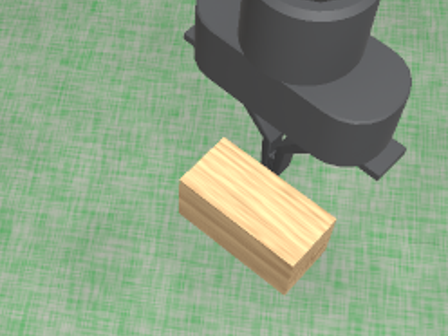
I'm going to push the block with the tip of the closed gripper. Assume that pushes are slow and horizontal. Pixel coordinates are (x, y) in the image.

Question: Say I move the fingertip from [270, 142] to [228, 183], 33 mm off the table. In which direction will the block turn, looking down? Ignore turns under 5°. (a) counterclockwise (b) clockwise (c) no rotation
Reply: a
